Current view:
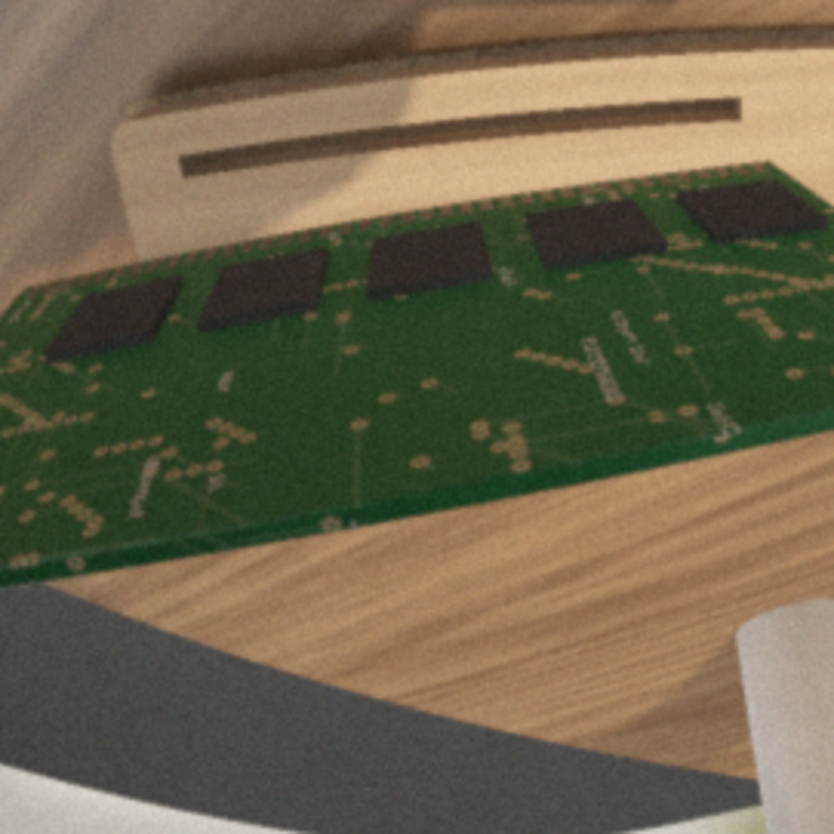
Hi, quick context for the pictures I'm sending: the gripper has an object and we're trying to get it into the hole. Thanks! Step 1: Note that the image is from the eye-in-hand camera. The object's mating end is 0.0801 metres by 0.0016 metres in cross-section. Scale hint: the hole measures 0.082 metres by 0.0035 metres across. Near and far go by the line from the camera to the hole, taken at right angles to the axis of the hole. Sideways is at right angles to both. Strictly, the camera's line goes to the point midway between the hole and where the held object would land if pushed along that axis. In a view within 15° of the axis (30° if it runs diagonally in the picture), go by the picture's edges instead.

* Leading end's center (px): (386, 221)
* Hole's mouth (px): (445, 131)
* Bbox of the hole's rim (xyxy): [178, 96, 740, 178]
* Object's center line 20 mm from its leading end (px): (382, 298)
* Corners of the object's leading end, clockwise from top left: (39, 283), (752, 161), (752, 176), (43, 298)
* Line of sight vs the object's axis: 18 degrees
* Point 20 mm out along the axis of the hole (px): (421, 178)
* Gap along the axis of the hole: 39.0 mm
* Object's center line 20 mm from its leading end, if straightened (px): (339, 313)
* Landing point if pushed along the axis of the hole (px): (443, 118)

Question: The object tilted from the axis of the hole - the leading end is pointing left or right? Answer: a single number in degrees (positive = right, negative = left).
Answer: -7

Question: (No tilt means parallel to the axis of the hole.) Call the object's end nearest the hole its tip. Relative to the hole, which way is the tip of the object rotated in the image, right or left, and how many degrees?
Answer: Left, 7 degrees

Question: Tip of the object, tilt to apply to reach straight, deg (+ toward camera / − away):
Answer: 8°

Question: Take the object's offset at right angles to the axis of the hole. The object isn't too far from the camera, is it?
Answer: No, it isn't.

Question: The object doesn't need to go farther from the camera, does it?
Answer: Yes, it does.
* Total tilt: 11 degrees
